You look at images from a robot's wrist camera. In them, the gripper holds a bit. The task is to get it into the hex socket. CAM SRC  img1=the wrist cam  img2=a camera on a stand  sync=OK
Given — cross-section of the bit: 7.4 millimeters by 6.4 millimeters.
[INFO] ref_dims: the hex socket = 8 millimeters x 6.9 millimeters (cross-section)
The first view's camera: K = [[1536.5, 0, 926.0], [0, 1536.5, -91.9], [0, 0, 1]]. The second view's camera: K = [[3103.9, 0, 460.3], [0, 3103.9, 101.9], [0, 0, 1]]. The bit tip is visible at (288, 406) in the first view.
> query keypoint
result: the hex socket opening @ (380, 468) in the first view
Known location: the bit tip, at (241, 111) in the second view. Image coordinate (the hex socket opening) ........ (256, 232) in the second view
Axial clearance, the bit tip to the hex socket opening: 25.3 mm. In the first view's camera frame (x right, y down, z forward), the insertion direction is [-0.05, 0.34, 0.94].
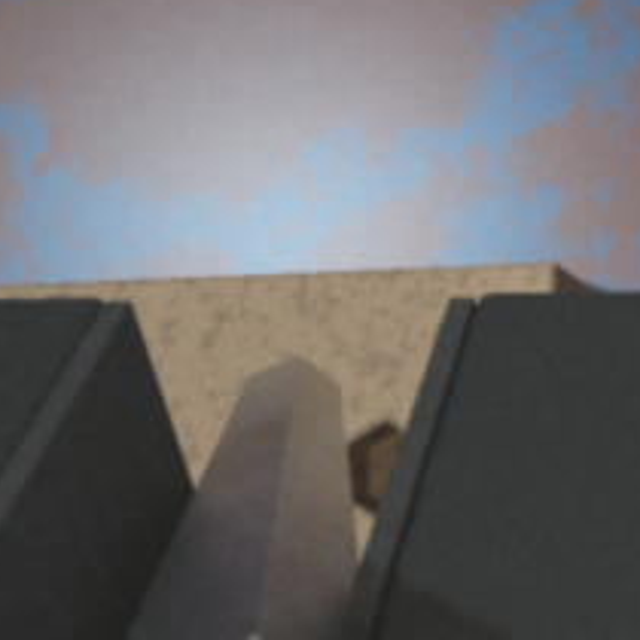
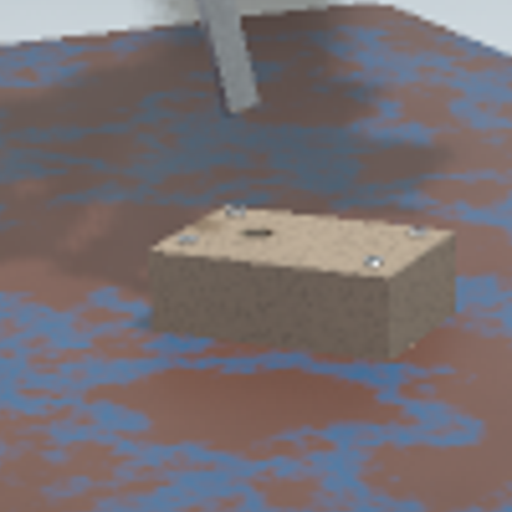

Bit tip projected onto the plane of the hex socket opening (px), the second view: (245, 238)
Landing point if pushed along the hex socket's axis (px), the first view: (386, 415)
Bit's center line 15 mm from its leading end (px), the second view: (223, 35)
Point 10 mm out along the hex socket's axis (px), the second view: (254, 182)
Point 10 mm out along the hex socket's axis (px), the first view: (345, 469)

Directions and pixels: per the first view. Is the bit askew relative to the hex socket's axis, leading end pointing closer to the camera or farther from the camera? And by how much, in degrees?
18.7 degrees farther

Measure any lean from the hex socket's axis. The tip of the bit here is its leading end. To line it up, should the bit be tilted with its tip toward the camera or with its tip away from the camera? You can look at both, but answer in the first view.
Tilt it 18.7° with its tip toward the camera.

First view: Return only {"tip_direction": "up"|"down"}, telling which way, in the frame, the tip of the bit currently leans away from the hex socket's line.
{"tip_direction": "up"}

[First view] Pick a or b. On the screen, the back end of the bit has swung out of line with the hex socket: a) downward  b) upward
a
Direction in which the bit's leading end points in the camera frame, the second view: [0.23, 0.97, -0.02]
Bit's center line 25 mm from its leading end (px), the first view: (280, 454)

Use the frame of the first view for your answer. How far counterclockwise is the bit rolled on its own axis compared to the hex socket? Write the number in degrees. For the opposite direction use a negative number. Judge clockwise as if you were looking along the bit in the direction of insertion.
-8.8

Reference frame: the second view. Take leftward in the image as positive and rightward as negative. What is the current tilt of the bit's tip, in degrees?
-11.8°

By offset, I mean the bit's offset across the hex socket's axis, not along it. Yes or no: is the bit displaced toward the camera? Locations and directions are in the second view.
Yes

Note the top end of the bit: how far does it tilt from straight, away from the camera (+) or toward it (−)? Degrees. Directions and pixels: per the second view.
16.2°

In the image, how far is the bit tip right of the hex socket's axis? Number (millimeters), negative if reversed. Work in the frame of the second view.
-2.2
